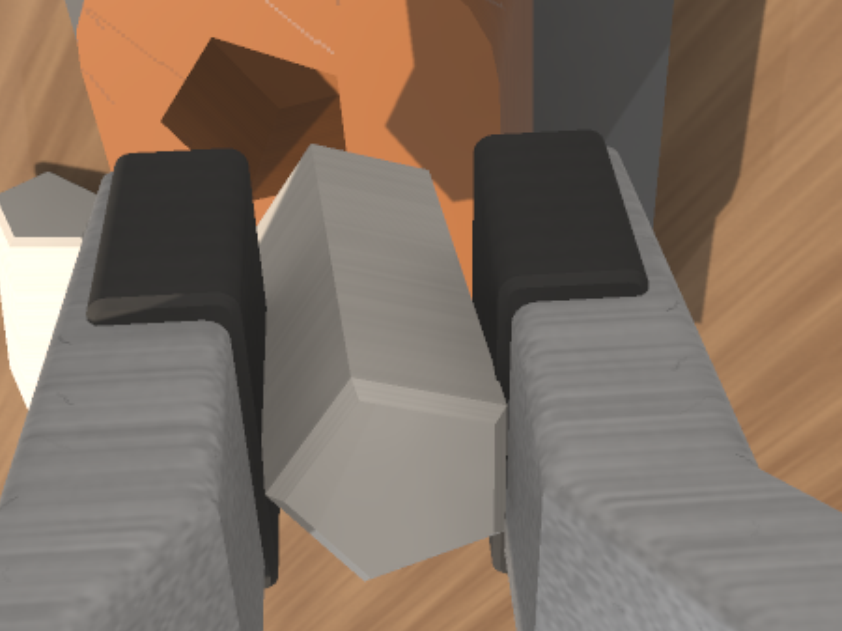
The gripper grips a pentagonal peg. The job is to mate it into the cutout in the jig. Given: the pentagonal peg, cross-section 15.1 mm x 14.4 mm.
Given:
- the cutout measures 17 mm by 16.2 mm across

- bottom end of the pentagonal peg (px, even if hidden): (348, 226)
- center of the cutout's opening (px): (260, 125)
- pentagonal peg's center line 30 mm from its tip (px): (392, 444)
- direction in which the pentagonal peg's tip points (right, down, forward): [-0.14, -0.59, 0.80]
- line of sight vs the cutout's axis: 40°
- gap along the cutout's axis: 11.9 mm
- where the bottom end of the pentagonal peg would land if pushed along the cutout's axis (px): (373, 134)
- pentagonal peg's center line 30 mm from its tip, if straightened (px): (263, 528)
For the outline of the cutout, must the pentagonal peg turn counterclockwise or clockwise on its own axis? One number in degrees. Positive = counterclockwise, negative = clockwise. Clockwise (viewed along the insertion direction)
+2
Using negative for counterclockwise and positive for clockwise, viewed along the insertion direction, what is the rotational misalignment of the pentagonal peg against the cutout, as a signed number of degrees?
+2°
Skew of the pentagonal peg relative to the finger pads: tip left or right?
left
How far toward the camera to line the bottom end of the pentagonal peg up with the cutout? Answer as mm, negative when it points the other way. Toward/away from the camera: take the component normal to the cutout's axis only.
-3.2
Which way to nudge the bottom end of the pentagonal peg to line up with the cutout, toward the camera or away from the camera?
away
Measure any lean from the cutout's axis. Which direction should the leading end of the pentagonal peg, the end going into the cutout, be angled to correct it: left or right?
right
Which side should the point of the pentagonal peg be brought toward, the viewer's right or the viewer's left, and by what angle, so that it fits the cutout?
The viewer's right, 11°
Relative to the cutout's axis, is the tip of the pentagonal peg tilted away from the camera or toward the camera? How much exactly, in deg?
away, 19°
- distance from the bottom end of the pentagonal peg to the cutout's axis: 9.8 mm
